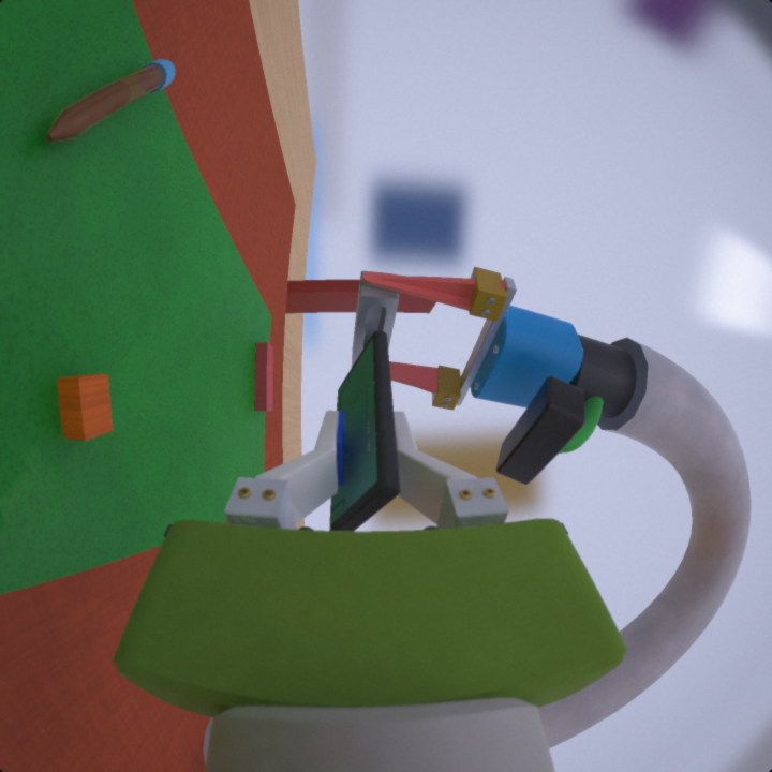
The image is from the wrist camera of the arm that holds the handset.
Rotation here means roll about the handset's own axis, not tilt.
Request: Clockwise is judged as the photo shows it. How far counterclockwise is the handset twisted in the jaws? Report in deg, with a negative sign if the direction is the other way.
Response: -26
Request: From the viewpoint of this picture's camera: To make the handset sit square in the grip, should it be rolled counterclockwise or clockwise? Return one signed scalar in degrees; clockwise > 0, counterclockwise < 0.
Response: -26
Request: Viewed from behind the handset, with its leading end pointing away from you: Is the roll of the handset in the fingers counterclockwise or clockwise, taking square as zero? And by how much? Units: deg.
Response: Clockwise, 26°
